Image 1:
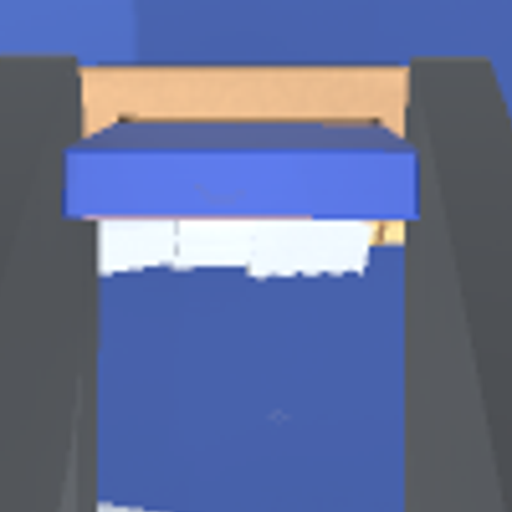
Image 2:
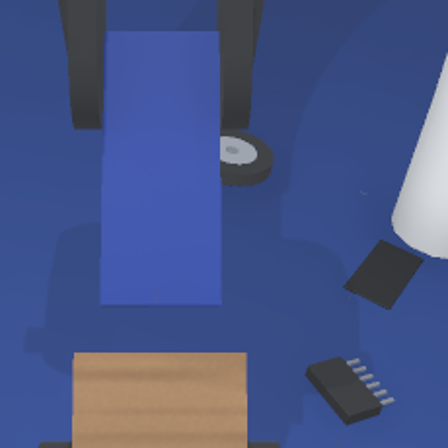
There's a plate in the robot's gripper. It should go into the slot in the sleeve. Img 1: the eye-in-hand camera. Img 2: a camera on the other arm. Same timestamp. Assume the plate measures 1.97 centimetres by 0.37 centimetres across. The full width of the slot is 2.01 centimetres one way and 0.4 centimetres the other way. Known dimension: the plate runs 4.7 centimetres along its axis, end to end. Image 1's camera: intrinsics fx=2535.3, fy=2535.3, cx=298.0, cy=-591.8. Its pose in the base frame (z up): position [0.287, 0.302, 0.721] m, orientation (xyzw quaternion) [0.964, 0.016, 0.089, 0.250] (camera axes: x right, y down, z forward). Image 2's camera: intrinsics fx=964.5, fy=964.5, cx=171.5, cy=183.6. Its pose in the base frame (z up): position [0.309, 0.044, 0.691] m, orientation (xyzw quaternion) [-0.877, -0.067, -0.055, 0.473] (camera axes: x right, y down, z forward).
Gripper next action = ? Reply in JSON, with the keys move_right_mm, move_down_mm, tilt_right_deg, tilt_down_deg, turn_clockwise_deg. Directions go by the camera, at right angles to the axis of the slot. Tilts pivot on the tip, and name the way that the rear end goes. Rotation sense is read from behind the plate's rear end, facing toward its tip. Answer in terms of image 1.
{"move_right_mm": -0.1, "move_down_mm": -0.1, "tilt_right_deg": 0, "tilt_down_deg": 0, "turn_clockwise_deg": 0}

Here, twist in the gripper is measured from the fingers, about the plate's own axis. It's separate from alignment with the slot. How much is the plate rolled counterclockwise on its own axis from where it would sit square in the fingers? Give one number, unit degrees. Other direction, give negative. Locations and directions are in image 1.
0.0
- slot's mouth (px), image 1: [248, 144]
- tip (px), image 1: [248, 149]
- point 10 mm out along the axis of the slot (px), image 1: [247, 149]
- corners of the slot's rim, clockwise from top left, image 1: [117, 116], [380, 117], [380, 172], [116, 171]
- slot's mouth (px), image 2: [160, 352]
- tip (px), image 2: [160, 306]
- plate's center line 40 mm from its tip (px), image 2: [161, 71]
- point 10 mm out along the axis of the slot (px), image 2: [160, 291]
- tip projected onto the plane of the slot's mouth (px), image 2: [160, 352]
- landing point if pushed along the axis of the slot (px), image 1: [249, 146]
